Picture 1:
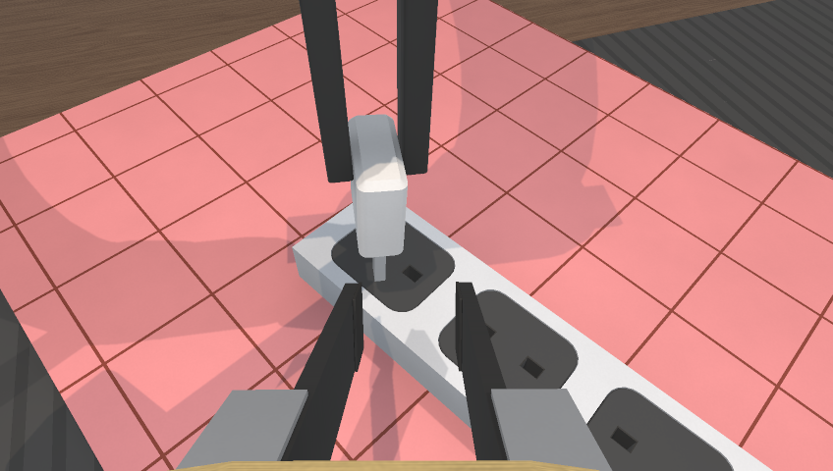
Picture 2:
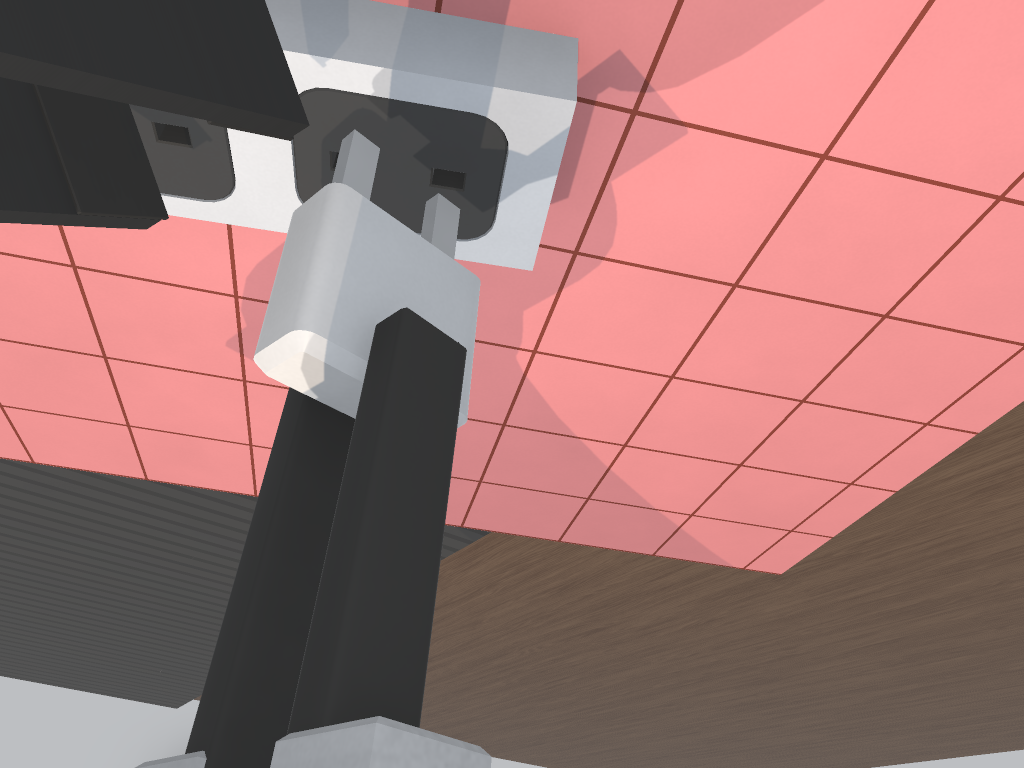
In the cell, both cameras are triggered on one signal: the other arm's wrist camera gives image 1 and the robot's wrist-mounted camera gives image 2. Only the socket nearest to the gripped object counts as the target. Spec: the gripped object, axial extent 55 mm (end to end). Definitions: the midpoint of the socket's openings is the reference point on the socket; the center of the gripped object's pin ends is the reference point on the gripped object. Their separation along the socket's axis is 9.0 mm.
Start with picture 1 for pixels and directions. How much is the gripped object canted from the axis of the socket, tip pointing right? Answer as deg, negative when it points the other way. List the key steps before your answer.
Tip at (375, 252)
50 mm back along its center line: (376, 156)
If it were straight, that would be at (372, 161)
The difference has a component of 4.1 px right
At about 3.09 px/mm, that's 4.1 / 3.09 = 1.3 mm
Its tail end leans asin(1.3 / 50) = 1° that way, so its tip points left
Answer: -1
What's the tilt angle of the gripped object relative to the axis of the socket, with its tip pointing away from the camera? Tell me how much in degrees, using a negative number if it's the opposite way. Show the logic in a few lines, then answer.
Tip at (375, 252)
50 mm back along its center line: (376, 156)
If it were straight, that would be at (372, 161)
The difference has a component of 5.0 px away from the camera
At about 2.15 px/mm, that's 5.0 / 2.15 = 2.3 mm
Its tail end leans asin(2.3 / 50) = 3° that way, so its tip points toward the camera
Answer: -3
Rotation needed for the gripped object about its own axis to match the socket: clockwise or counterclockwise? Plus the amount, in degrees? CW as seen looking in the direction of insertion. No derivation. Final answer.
counterclockwise, 38°
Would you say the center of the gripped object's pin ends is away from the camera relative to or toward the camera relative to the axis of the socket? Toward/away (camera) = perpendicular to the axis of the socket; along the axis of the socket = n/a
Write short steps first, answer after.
Picture 1: tip at (375, 252), socket at (392, 258)
Picture 2: tip at (404, 174), socket at (398, 171)
Let g be the gap along the axis, d the offset away from picture 1's camera, and s the offset to the right in picture 1
s ≈ -7.0 mm
In picture 1 it looks 2.1 mm out along the axis: 0.58 g + 0.81 d + 0.02 s = 2.1
In picture 2 it looks 1.3 mm across the axis (right is positive): 0.79 d - 0.61 s = 1.3
Solving: g = 9.1 mm, d = -3.8 mm
Answer: toward
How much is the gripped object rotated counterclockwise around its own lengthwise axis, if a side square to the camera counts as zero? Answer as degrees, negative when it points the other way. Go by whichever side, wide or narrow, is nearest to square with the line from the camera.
7
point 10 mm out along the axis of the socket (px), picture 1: (392, 243)
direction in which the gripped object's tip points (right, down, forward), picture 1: [-0.06, 0.65, 0.76]
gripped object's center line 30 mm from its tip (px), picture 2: (383, 289)
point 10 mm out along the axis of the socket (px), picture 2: (391, 203)
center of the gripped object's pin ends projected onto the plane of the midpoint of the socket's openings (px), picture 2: (410, 145)
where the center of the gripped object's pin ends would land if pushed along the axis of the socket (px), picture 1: (376, 265)
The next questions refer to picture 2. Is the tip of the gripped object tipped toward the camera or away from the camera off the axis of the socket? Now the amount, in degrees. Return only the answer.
toward, 3°
